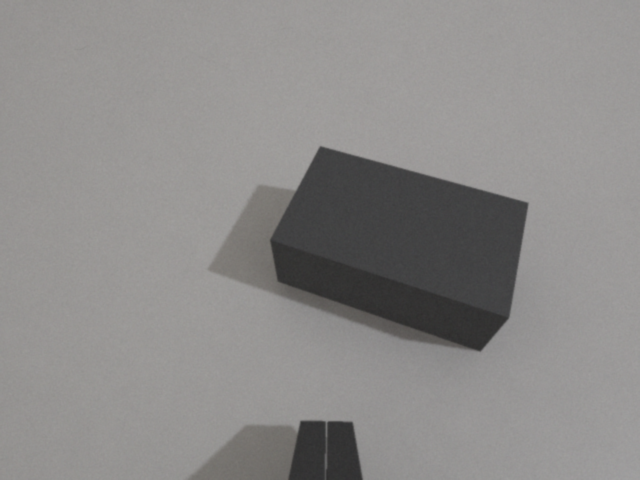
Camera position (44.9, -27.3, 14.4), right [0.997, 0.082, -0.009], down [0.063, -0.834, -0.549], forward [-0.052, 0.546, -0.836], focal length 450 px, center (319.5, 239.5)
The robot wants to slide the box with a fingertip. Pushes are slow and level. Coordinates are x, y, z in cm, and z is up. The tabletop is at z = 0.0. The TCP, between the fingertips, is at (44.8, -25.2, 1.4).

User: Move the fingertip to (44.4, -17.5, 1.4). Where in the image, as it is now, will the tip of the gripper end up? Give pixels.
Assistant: (331, 210)

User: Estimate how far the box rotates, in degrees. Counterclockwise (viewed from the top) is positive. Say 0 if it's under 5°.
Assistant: -39
